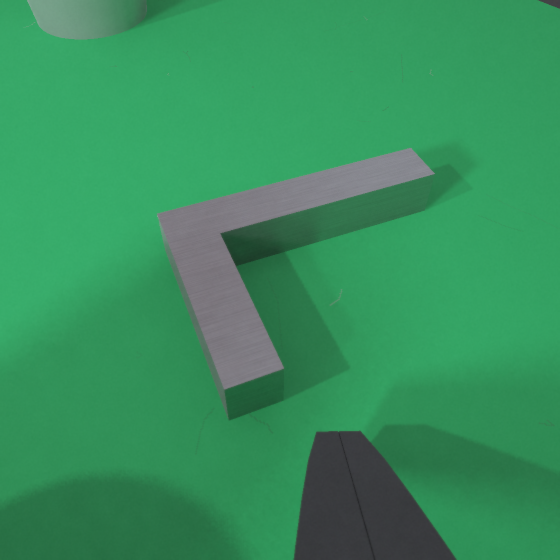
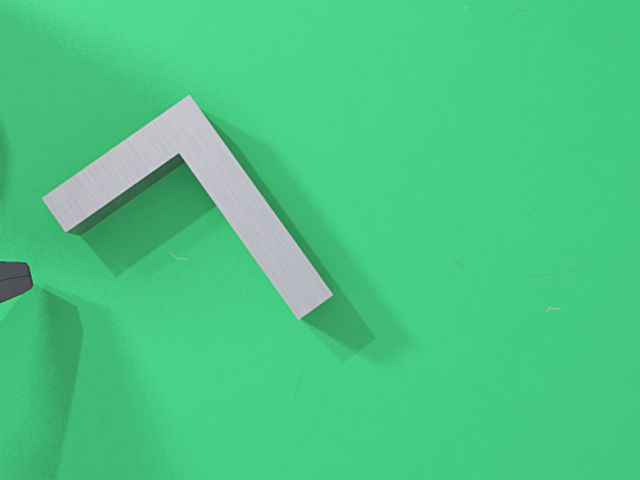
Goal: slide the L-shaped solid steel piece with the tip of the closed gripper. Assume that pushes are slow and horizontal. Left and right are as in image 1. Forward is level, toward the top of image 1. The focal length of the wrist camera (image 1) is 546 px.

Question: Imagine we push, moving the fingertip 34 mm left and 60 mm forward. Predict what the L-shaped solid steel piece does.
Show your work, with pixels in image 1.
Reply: The push goes from [337, 455] to [217, 274].
In image 1, it goes mostly up.
The center of mass is at [276, 246].
The push's line passes left of the center of mass.
Pushing up, left of the center of mass, turns it clockwise.
Answer: It slides, and turns clockwise by about 25° (seen from above).

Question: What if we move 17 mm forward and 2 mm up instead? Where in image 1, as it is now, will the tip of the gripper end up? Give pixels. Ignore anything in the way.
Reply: [333, 392]

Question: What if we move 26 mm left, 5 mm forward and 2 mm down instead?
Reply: [236, 440]
